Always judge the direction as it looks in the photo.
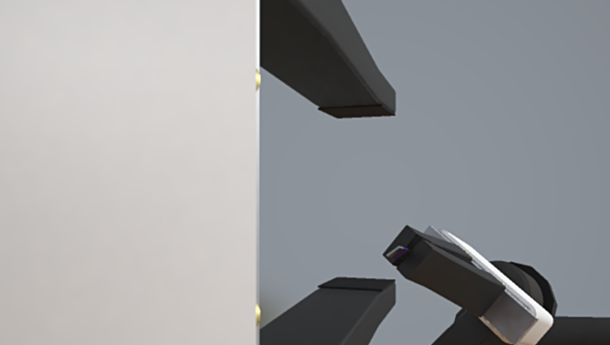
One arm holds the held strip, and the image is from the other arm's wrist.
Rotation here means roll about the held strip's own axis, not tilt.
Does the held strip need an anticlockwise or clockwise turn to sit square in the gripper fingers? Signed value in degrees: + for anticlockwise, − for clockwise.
18
